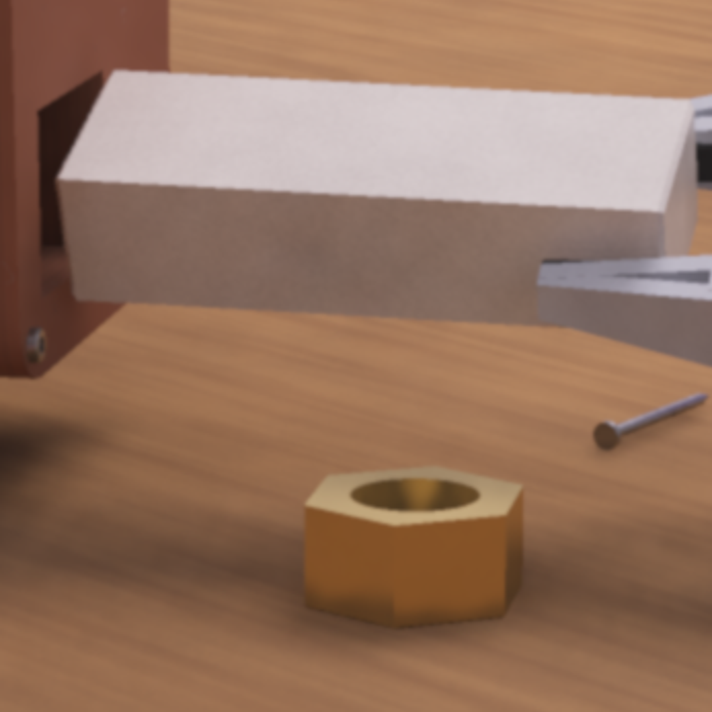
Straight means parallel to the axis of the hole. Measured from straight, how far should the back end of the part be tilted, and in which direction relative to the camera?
2°, away from the camera
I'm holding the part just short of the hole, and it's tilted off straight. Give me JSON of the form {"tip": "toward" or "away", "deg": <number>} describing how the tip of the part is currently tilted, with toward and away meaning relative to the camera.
{"tip": "away", "deg": 2}
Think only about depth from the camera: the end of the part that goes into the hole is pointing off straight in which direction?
Away from the camera
